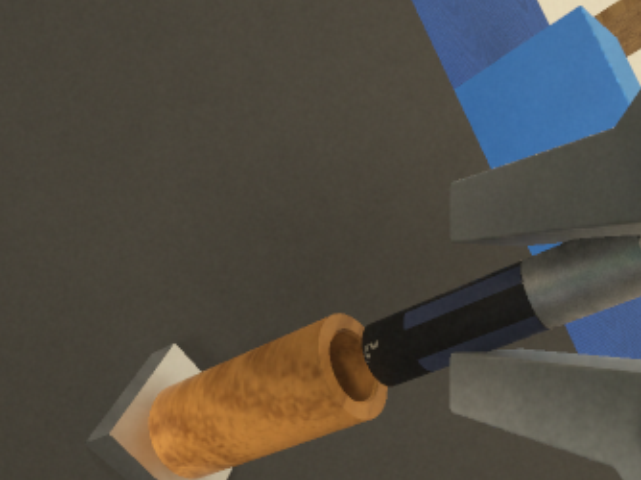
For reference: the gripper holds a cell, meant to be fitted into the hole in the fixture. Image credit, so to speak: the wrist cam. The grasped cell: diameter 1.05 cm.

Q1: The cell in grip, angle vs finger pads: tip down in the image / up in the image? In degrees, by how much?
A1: Down, 20.5°
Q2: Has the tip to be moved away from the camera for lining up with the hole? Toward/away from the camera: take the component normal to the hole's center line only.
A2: No
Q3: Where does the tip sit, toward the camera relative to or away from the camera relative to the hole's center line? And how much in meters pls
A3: Away, 0.0042 m
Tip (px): (380,355)
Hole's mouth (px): (354,365)
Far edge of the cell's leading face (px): (394,350)
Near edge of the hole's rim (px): (335,373)
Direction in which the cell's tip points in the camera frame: [-0.83, 0.35, 0.44]
